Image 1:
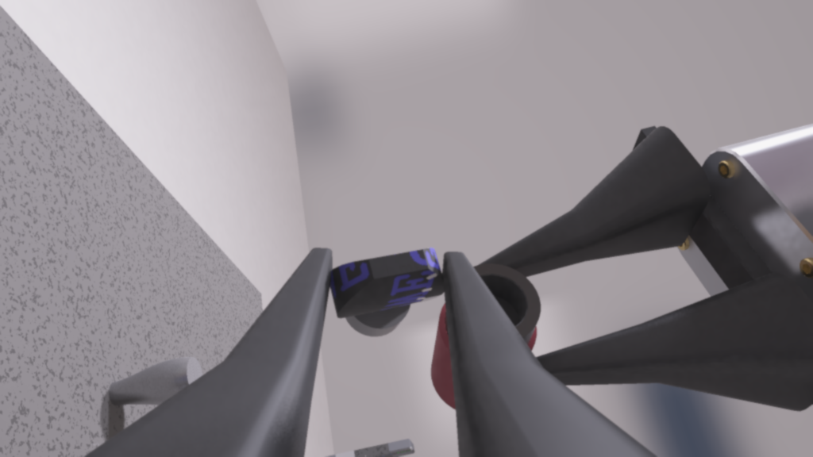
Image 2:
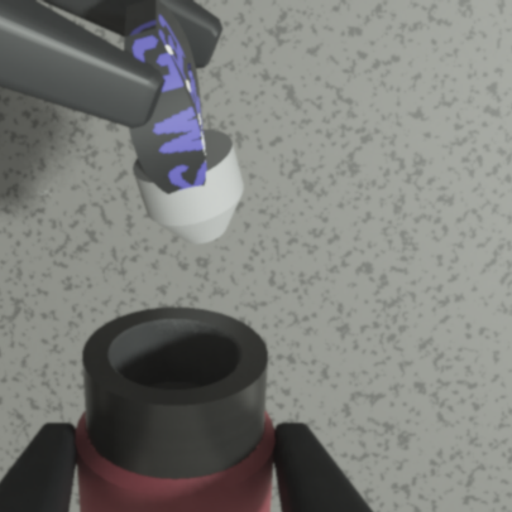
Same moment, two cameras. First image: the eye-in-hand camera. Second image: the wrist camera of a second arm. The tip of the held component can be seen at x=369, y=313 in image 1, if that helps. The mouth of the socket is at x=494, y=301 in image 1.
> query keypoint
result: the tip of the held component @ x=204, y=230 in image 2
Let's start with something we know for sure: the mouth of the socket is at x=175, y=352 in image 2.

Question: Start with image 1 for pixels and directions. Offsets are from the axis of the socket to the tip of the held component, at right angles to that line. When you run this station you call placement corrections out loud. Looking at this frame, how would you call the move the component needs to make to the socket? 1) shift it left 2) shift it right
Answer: 2
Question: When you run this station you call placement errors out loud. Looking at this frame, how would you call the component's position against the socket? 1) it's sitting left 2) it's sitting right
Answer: 1
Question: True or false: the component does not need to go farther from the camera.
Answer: False
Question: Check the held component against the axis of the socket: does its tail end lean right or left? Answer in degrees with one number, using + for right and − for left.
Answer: 13
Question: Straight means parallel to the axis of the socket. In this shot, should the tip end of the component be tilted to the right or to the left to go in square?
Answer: It should be tilted to the right.
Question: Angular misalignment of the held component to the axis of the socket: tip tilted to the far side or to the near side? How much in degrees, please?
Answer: far side, 11°
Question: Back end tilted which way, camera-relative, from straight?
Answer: Toward the camera.
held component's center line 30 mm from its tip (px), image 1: x=396, y=268
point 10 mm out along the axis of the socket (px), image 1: x=501, y=279
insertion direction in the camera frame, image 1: [-0.04, 0.61, 0.79]
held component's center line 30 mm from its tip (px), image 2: x=146, y=36
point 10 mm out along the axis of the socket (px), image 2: x=175, y=279
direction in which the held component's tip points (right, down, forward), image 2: [0.26, 0.75, 0.61]
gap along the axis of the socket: 2 mm
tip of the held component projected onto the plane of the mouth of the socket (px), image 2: x=204, y=242
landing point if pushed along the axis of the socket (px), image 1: x=369, y=317
